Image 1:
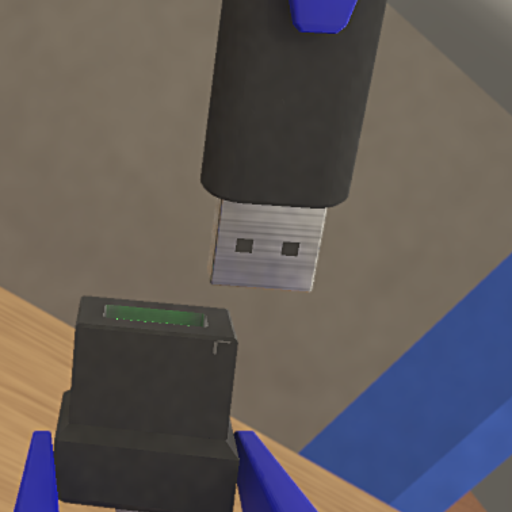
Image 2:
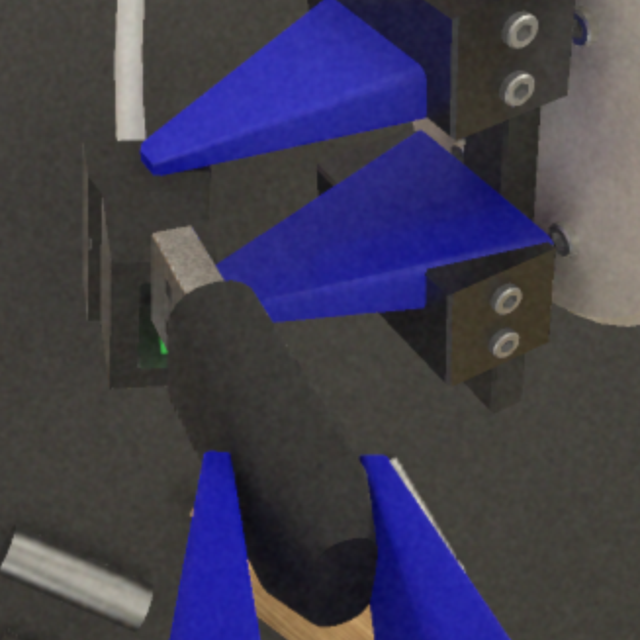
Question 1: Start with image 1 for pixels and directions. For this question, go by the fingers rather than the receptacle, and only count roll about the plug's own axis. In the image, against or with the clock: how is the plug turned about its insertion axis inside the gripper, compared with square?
against the clock
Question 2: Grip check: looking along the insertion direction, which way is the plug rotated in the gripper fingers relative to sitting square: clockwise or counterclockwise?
Counterclockwise
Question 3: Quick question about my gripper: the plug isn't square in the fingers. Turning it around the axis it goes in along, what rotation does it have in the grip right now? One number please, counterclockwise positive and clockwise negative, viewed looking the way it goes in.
3°
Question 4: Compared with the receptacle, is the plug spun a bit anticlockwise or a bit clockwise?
anticlockwise
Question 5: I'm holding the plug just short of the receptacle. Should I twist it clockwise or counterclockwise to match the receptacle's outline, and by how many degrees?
Clockwise, 2 degrees.
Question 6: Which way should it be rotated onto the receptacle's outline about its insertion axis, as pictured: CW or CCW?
CW
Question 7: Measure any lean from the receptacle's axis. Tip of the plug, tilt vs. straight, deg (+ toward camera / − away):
-12°
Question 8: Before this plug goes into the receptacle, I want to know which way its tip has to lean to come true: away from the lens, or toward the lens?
Toward the lens
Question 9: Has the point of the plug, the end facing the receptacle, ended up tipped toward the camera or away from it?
Away from it
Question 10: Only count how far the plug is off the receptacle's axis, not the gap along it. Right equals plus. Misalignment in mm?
11.9 mm
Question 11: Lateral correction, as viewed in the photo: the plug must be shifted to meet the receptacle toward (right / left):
Left
